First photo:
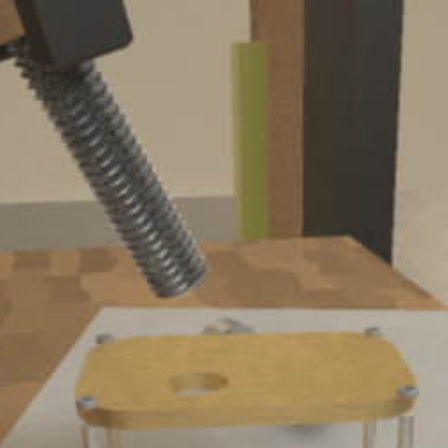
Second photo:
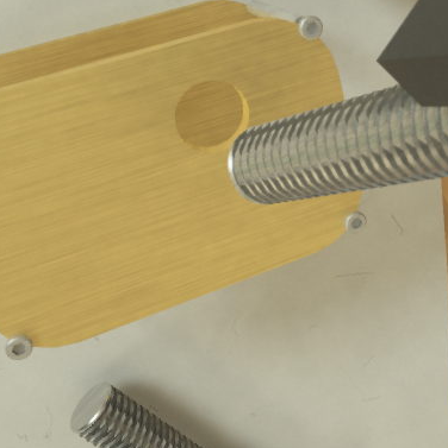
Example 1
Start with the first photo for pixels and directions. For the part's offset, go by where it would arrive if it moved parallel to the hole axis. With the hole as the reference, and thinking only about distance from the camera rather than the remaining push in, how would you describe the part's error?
Further from the camera than the target

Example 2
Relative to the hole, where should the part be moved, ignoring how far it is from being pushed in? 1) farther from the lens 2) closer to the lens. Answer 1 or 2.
2

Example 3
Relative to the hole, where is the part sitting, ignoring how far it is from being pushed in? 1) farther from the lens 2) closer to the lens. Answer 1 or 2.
1

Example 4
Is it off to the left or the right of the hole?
left

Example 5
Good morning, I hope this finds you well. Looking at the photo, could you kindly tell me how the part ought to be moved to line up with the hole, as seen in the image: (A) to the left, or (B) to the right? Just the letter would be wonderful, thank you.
B

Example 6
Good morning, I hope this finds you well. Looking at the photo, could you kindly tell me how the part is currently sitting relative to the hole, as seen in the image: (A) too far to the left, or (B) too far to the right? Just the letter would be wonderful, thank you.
A

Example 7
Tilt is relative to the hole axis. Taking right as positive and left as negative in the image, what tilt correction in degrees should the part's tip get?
-24°

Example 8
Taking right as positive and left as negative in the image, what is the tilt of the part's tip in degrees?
24°

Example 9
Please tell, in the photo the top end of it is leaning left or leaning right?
left

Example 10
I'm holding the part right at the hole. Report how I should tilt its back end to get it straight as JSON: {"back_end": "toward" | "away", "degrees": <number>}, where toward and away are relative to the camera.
{"back_end": "away", "degrees": 16}

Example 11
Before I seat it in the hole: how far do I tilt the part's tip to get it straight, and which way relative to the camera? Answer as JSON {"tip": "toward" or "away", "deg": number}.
{"tip": "toward", "deg": 16}
